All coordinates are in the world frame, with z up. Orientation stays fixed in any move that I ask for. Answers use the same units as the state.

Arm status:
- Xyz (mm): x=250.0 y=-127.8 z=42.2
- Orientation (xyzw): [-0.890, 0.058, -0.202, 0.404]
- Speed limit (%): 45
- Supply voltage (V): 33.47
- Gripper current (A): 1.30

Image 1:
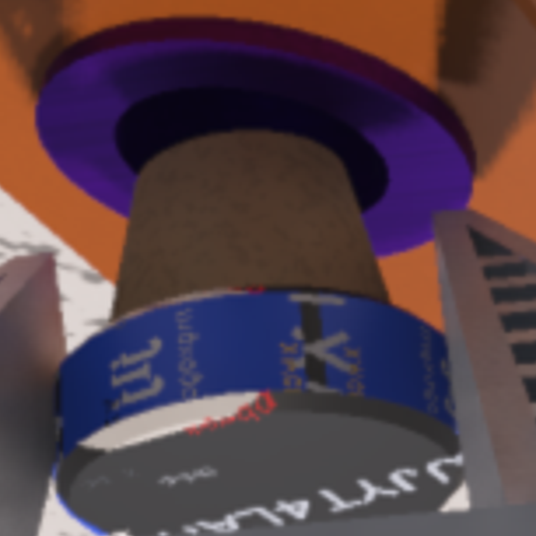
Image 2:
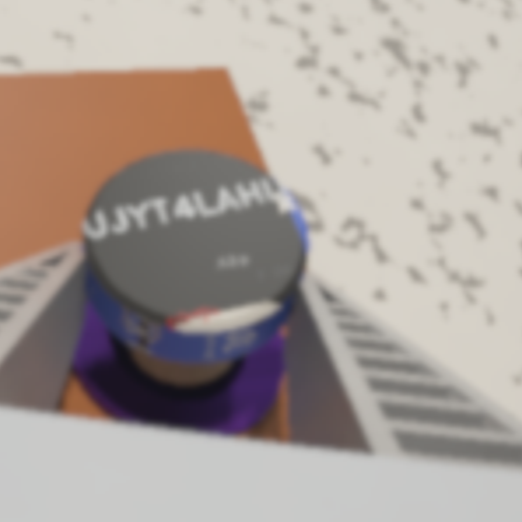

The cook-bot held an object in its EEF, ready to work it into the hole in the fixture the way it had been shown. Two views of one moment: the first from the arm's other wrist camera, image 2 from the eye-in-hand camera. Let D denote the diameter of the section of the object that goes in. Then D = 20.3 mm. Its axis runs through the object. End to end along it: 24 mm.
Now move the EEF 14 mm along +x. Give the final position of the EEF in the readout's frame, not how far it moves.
x=264.0 y=-127.8 z=42.2
